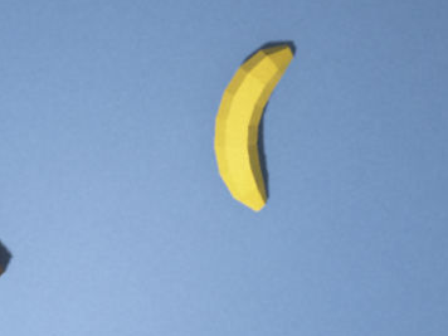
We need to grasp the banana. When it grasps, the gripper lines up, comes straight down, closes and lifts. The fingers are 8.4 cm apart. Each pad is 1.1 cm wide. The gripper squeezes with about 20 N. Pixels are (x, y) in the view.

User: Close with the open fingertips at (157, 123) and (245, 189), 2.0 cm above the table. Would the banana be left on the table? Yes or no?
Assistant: Yes
